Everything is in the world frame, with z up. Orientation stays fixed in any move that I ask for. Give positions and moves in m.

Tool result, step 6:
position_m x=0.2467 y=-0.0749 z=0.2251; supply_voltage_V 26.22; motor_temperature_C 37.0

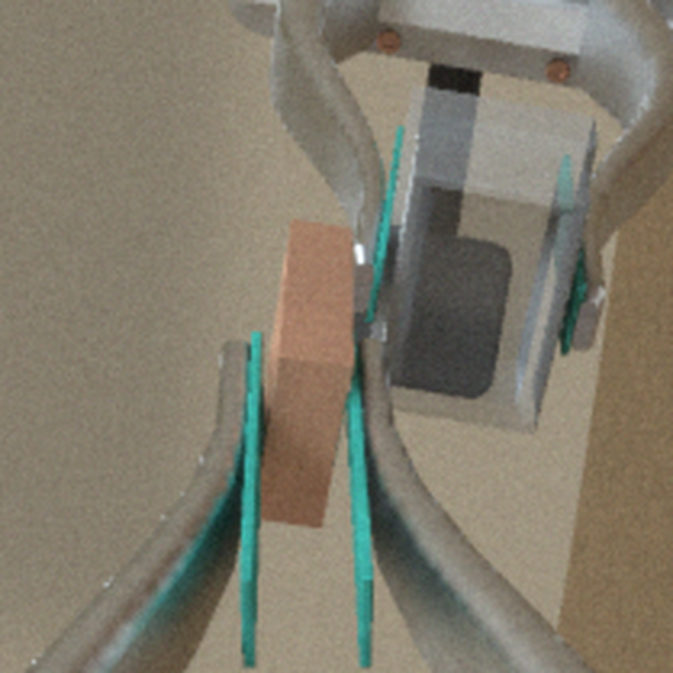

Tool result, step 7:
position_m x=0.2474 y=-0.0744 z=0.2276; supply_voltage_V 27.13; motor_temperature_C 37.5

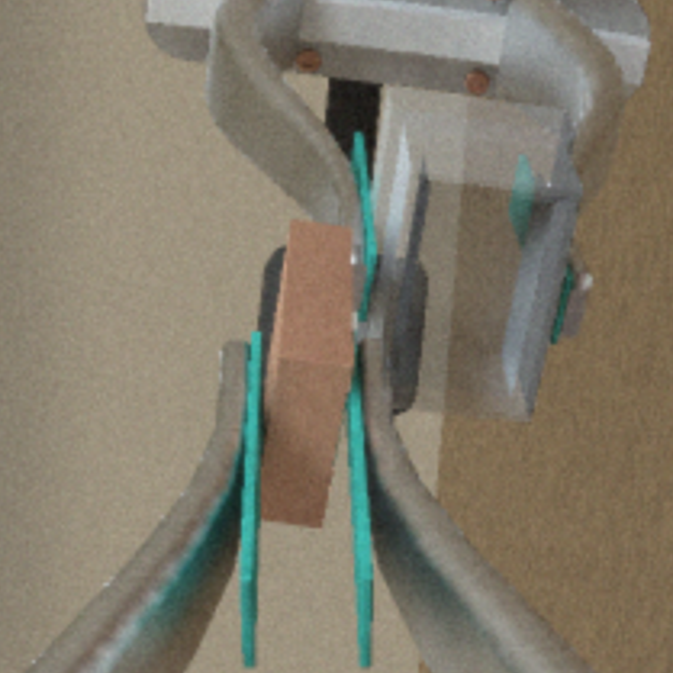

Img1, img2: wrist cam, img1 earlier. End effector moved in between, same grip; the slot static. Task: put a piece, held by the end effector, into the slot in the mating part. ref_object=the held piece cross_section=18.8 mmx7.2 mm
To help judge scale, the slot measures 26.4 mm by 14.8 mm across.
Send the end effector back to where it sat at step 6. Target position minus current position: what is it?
x=-0.0007 y=-0.0005 z=-0.0025

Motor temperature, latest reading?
37.5 C

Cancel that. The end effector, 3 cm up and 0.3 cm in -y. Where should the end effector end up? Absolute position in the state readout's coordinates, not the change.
x=0.2474 y=-0.0774 z=0.2576
